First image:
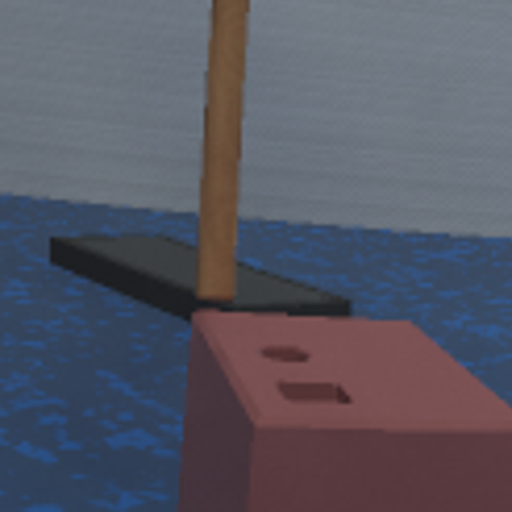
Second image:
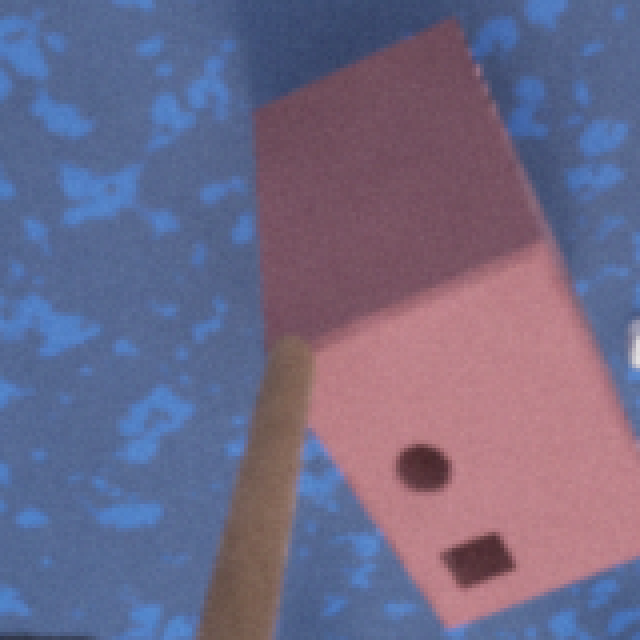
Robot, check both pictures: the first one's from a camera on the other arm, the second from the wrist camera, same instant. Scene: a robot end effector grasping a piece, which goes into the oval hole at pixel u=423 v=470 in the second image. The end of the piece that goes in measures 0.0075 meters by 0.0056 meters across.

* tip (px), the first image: (214, 299)
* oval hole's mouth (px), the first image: (284, 353)
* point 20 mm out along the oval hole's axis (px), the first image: (298, 208)
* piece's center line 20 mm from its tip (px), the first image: (220, 167)
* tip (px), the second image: (291, 365)
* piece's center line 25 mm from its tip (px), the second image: (269, 470)
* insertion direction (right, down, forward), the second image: [-0.12, -0.59, 0.80]
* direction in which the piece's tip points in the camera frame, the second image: [0.00, -0.36, 0.93]
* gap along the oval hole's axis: 1.5 mm
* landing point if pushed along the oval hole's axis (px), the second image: (290, 356)
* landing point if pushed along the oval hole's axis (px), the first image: (213, 309)

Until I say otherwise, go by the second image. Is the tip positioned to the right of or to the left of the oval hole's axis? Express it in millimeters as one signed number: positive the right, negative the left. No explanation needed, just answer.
-13.6

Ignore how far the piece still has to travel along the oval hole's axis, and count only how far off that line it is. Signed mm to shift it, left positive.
-13.6 mm

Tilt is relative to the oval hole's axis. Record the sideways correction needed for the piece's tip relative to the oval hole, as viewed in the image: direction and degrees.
Left, 5°

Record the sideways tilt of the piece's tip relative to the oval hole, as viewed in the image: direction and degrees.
Right, 5°

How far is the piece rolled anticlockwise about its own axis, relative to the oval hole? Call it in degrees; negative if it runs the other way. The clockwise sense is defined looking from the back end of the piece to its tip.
-27

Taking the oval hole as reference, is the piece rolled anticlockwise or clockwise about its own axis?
clockwise

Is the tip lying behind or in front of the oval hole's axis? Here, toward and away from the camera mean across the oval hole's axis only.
in front

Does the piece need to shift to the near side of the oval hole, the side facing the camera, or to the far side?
far

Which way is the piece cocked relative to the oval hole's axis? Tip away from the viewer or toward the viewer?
away

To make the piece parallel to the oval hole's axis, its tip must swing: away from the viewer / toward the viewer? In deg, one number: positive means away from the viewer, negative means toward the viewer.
-16
